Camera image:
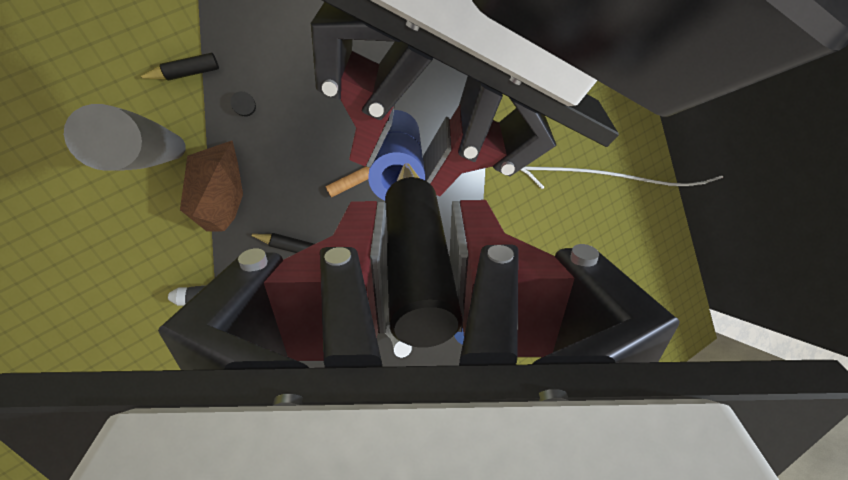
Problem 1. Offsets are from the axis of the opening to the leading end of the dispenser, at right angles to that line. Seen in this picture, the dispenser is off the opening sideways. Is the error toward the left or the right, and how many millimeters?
Toward the right, 3 mm

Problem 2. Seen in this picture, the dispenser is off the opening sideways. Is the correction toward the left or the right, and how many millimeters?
Toward the left, 3 mm

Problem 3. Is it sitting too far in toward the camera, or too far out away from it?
Too far in toward the camera

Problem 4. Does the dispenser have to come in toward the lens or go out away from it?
out

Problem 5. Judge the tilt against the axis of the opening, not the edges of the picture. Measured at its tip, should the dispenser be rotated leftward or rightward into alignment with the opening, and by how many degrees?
Rightward, 2°

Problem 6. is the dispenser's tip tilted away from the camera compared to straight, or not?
no
